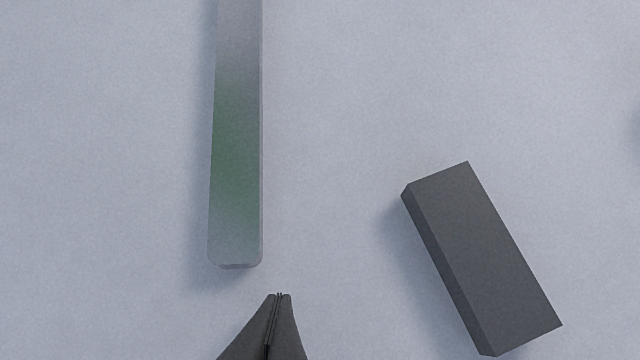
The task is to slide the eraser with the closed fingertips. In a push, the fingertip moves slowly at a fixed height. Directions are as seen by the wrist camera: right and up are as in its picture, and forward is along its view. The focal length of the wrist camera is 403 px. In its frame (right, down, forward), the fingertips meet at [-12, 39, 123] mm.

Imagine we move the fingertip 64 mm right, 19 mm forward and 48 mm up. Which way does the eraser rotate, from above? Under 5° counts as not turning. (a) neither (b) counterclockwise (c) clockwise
c

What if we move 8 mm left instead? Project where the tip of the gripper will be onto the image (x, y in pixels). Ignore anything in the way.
[253, 308]

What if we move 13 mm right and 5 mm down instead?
[321, 324]
